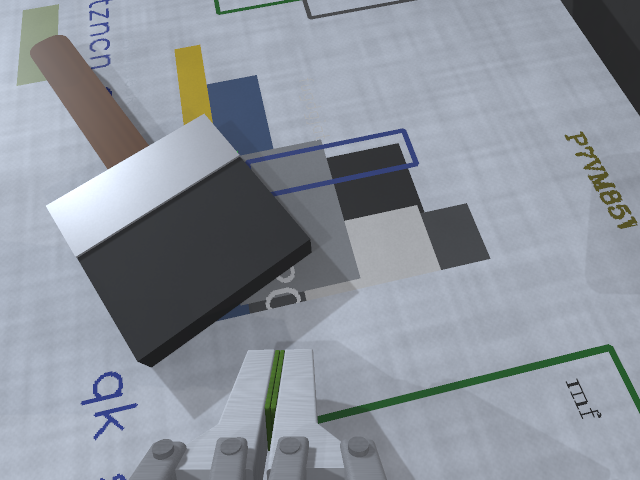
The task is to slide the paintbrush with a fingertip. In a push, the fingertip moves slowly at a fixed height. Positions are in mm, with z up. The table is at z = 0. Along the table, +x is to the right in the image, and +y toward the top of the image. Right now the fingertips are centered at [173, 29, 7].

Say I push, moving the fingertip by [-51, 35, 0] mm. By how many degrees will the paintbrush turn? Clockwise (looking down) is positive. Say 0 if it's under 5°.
17
